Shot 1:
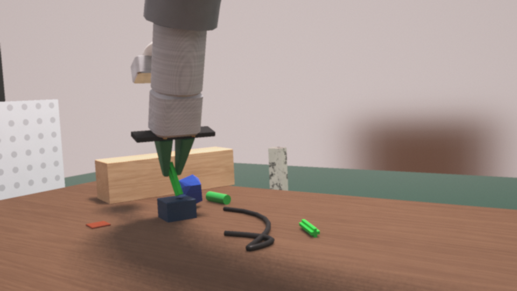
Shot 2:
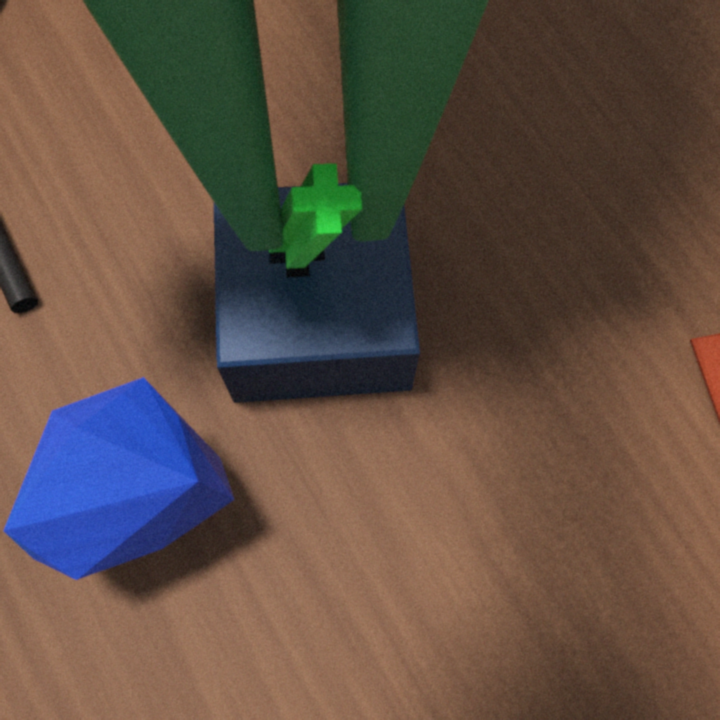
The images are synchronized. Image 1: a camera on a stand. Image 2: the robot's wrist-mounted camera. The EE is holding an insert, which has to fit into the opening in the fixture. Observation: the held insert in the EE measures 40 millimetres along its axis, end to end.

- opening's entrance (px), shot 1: x=179, y=198
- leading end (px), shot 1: x=179, y=195
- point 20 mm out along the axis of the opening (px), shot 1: x=178, y=181
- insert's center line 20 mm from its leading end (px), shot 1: x=174, y=178
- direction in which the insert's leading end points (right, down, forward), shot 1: [0.33, 0.94, -0.12]
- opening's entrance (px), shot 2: x=296, y=251
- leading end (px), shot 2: x=294, y=242
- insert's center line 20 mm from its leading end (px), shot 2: x=308, y=223
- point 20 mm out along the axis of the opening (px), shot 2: x=288, y=195
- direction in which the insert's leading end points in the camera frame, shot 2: [-0.18, 0.01, 0.98]
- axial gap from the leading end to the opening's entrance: 4.2 mm
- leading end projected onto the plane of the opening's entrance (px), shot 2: x=295, y=252
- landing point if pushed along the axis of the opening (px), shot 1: x=179, y=198

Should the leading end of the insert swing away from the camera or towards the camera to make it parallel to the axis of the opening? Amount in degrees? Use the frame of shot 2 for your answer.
20° towards

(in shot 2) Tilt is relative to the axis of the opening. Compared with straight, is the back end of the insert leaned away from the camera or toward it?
Toward the camera

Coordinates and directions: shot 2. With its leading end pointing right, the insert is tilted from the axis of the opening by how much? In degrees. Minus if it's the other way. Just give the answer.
-7

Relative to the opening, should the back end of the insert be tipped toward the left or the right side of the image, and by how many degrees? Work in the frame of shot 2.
Toward the left side, 7 degrees

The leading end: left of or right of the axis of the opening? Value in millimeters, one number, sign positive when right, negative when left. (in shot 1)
0.1
